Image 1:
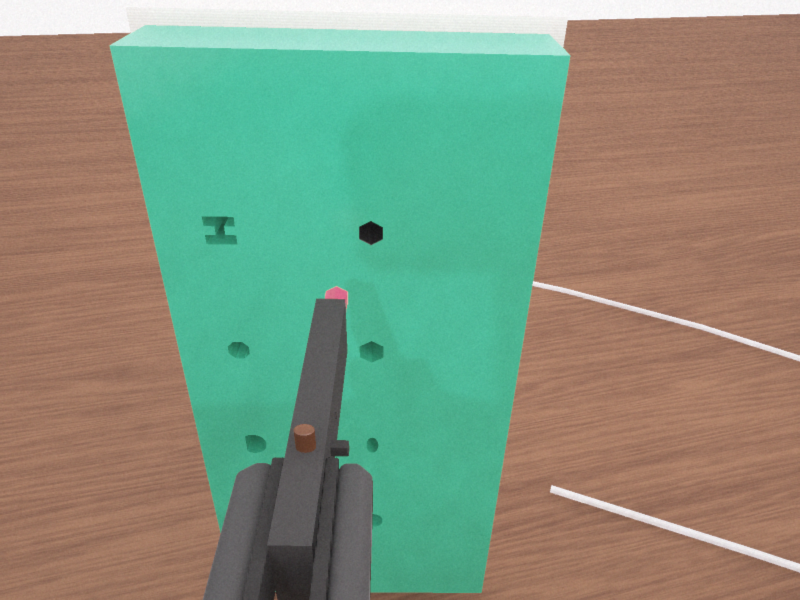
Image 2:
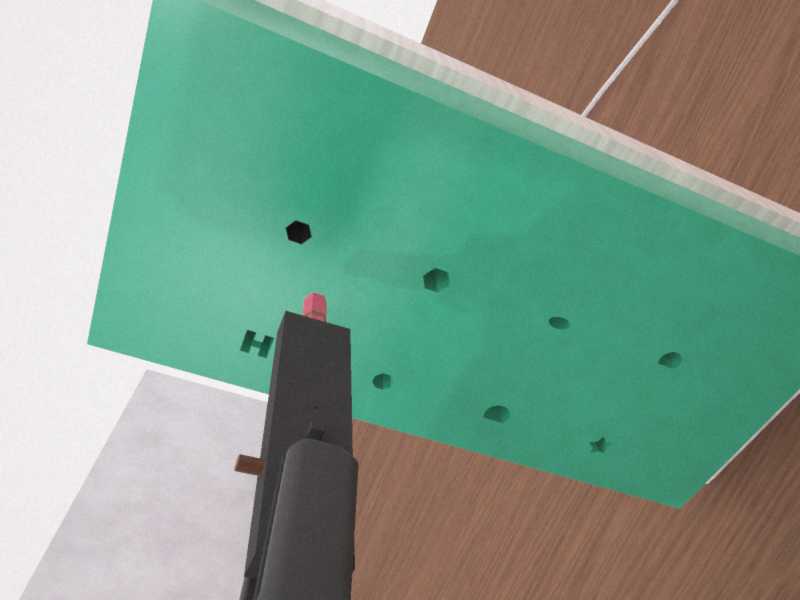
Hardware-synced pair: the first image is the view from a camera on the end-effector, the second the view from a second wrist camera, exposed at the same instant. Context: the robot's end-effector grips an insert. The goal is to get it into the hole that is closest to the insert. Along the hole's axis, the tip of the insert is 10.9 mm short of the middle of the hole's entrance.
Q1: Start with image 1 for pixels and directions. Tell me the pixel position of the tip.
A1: (337, 295)

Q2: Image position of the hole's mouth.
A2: (370, 233)

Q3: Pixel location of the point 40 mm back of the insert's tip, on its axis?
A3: (303, 511)

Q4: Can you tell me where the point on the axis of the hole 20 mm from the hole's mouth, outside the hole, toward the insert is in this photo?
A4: (366, 298)

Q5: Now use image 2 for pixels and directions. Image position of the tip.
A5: (315, 301)

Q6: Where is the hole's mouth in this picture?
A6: (298, 232)

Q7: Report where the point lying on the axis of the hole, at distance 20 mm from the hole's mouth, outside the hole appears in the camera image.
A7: (285, 296)

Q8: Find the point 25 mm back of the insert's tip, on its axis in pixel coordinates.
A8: (309, 413)

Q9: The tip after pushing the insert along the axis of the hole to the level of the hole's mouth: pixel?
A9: (320, 267)

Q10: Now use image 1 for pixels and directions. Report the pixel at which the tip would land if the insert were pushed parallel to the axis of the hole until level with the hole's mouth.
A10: (342, 261)

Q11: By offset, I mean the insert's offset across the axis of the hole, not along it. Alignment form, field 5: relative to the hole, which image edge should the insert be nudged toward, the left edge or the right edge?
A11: Right edge

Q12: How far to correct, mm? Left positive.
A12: -4.4 mm

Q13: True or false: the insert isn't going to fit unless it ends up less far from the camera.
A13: True

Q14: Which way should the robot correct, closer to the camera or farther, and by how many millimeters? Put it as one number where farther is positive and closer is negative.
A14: -6.2 mm

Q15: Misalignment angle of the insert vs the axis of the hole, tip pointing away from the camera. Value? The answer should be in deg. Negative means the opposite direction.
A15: -3

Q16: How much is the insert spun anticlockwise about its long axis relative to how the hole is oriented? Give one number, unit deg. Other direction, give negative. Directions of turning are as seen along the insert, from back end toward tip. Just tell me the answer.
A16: 0

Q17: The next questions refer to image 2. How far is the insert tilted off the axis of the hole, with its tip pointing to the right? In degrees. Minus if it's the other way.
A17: -3

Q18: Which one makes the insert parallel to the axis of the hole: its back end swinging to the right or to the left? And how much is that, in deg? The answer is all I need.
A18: left, 3°

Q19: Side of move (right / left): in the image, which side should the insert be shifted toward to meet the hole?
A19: Left

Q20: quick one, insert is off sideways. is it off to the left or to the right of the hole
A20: to the right
